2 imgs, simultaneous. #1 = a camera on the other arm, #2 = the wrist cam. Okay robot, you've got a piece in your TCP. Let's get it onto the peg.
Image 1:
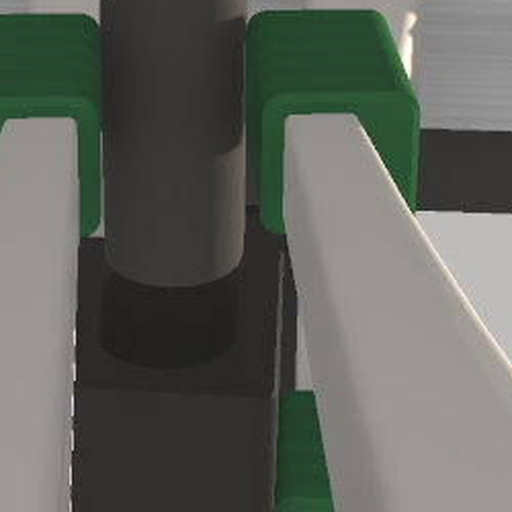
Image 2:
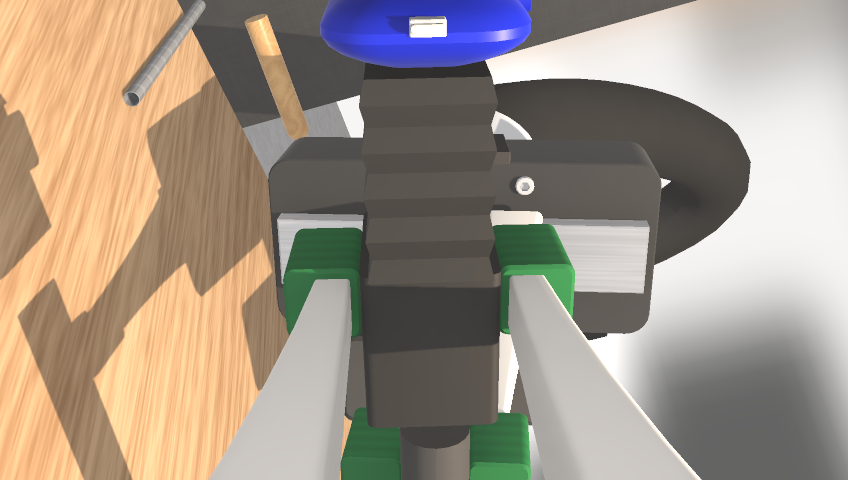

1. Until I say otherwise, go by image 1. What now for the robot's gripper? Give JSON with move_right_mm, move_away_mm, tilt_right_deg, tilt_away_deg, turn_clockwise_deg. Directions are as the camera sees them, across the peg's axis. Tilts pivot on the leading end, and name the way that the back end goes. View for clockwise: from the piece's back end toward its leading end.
{"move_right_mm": 0.6, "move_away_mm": -1.5, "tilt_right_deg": 0, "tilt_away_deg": -1, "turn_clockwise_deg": 0}
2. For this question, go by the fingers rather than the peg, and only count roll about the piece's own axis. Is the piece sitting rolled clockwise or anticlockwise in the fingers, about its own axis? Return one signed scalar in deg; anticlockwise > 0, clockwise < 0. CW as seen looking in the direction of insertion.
0.0
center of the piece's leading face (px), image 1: (167, 311)
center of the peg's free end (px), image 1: (175, 237)
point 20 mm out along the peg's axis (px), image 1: (176, 446)
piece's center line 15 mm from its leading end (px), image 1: (167, 459)
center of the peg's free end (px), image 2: (434, 419)
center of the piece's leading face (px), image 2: (429, 382)
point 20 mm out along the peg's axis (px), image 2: (434, 305)
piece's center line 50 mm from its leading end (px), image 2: (424, 50)
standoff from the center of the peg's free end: 7.8 mm
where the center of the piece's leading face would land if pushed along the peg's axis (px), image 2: (430, 425)
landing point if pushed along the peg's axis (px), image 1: (167, 228)
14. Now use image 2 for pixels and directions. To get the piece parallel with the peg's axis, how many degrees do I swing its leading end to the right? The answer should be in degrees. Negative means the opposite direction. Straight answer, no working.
-0.6
